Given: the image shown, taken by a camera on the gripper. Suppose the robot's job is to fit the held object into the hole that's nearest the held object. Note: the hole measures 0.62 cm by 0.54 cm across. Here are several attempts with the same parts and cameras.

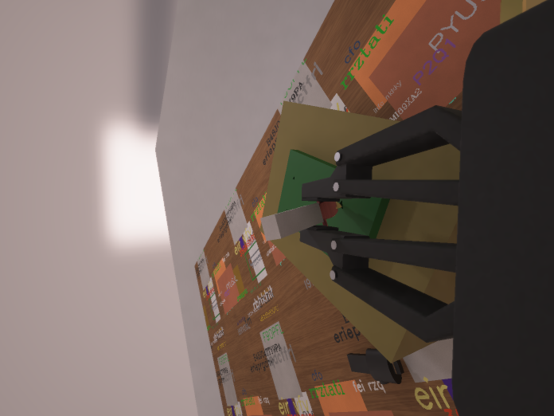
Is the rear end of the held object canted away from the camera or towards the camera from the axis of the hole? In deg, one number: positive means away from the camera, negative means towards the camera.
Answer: -16.2
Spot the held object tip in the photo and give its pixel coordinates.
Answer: [339, 205]

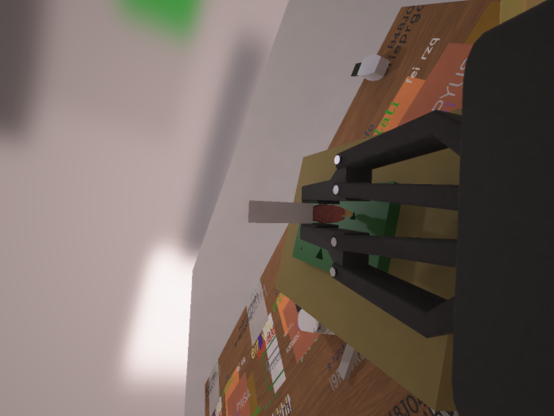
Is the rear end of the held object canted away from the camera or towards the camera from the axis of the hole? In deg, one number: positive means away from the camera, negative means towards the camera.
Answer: -2.1
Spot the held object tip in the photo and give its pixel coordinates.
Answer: [352, 214]

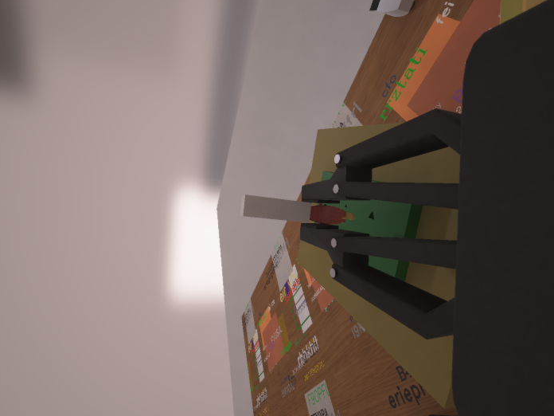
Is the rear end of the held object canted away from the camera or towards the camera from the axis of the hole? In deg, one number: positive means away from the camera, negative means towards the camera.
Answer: 4.6
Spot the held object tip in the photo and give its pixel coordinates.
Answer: [354, 217]

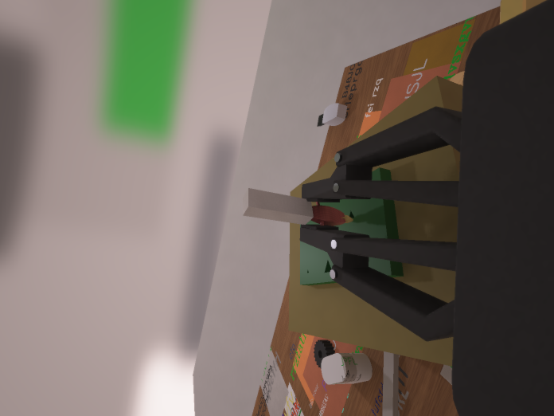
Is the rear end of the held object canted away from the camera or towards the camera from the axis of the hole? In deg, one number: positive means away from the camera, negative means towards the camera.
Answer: 0.0
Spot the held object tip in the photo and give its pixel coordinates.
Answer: [352, 220]

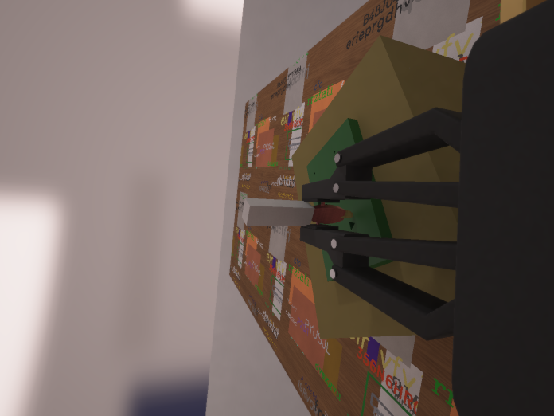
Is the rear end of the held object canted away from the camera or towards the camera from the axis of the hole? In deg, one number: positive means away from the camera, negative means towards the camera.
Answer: -1.2
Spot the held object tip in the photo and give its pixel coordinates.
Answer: [352, 214]

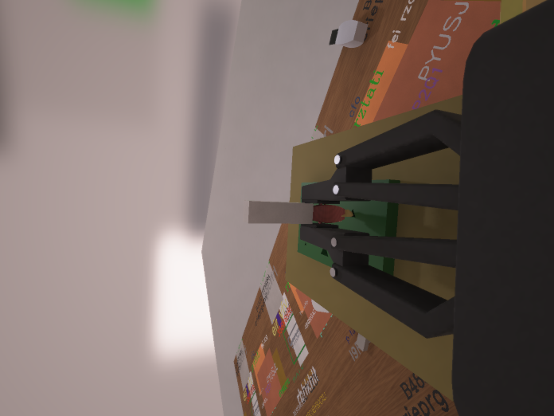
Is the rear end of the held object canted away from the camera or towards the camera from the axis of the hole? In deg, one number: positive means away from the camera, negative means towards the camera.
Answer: -0.1
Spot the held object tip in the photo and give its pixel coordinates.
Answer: [352, 214]

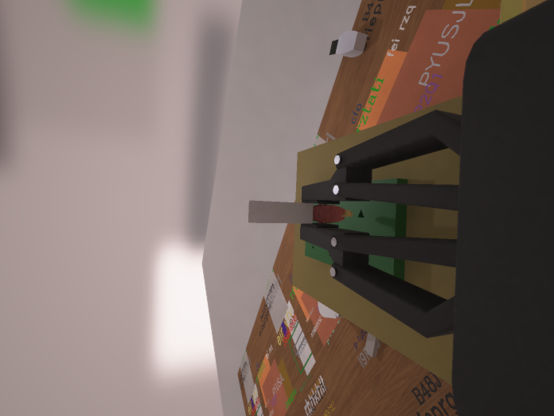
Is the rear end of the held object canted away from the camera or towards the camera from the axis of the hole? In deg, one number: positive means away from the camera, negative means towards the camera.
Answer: 0.0
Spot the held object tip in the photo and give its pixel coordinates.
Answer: [352, 214]

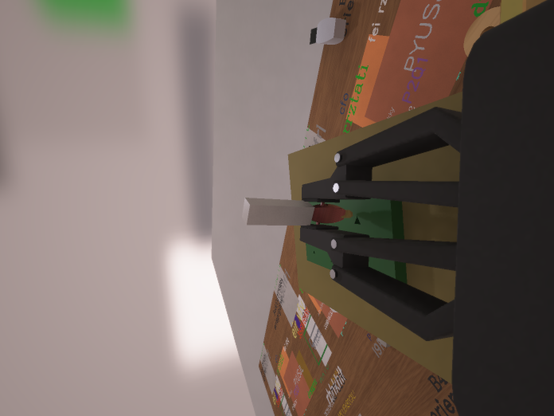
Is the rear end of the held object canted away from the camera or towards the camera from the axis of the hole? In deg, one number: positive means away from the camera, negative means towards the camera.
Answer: -1.5
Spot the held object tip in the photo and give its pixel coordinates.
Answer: [352, 214]
